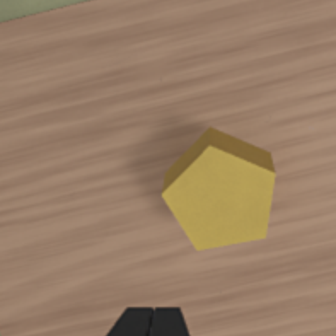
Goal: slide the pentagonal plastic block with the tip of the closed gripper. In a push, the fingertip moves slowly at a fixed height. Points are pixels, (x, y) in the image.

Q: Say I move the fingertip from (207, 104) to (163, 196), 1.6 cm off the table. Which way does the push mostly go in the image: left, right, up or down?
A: down

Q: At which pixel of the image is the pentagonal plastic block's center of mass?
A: (221, 189)

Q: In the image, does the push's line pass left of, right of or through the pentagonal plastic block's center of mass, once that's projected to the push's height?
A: Left of it

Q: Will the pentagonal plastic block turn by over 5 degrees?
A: Yes
